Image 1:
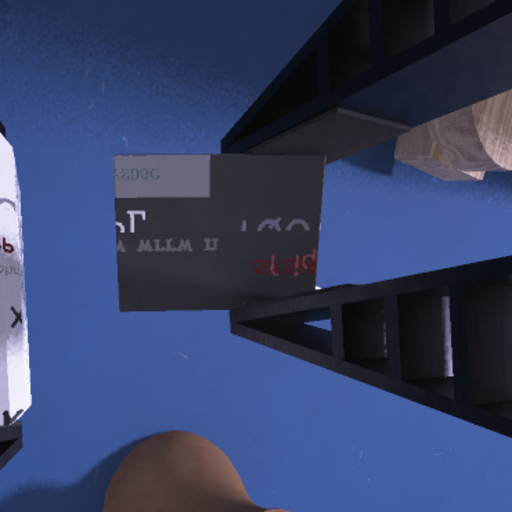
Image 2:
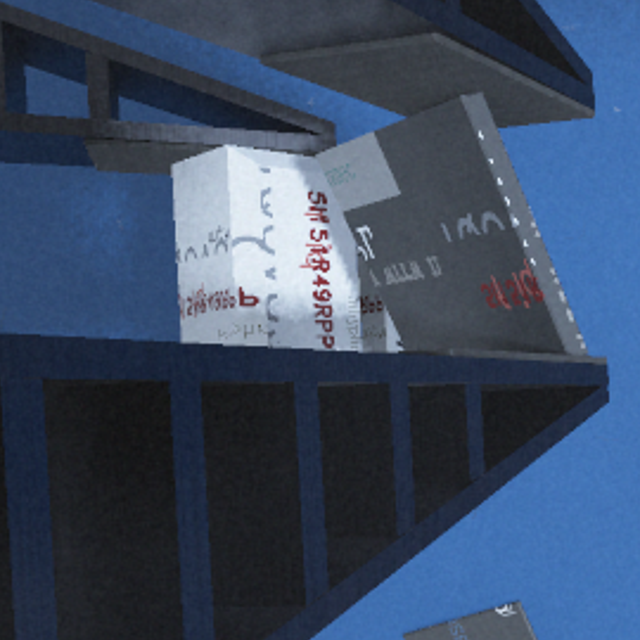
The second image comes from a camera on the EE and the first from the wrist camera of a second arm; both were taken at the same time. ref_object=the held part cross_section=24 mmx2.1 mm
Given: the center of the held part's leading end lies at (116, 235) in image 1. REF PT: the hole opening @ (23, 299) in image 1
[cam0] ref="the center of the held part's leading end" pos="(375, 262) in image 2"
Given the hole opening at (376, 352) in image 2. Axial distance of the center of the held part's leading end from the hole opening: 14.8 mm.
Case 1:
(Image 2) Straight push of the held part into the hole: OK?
No. Swing the held part's tail end 8° further from the camera, pivoting on its leading end. Roll it 23° clockwise, as seen from its tail end. Shift the held part 9.8 mm toward the bottom of the picture and 6.5 mm further from the camera. Then guide it straight in.
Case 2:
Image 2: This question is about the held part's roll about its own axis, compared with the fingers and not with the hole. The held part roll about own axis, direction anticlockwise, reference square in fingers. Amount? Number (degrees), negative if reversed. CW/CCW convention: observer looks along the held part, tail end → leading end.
23
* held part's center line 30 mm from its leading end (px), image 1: (306, 233)
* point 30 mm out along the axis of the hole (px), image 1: (202, 294)
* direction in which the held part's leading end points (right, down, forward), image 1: [-1.00, 0.03, -0.06]
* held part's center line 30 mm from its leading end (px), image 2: (517, 232)
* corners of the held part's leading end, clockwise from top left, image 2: (314, 155), (334, 149), (431, 363), (414, 371)
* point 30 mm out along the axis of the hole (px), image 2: (533, 334)
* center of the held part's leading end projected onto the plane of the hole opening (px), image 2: (303, 277)
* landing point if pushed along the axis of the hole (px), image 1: (18, 237)
